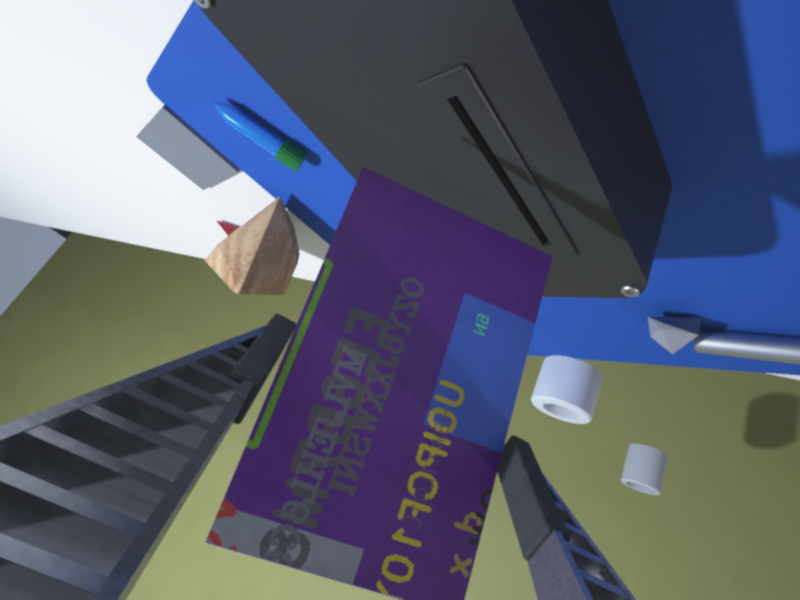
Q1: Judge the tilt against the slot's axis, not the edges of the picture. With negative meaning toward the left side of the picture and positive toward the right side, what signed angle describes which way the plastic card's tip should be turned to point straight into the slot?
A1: +5.9°
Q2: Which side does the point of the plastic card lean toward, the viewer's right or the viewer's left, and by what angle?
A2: The viewer's left, 5.9°
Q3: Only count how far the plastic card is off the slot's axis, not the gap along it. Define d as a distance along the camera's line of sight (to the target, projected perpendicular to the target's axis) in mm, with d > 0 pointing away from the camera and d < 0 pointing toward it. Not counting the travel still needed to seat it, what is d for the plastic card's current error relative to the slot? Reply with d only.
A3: -3
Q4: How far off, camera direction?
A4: 3 mm too close to the camera.
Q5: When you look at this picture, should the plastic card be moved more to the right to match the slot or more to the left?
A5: right
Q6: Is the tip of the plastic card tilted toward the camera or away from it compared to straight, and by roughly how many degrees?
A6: Toward the camera, 5.3°
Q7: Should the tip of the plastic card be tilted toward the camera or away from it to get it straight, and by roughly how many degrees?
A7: Away from the camera, 5.3°
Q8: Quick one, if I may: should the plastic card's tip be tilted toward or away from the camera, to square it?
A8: Away
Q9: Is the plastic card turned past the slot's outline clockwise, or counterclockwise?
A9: counterclockwise
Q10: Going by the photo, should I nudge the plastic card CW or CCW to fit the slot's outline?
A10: Nudge it 30.5° CW.
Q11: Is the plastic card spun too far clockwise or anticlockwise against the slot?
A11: anticlockwise
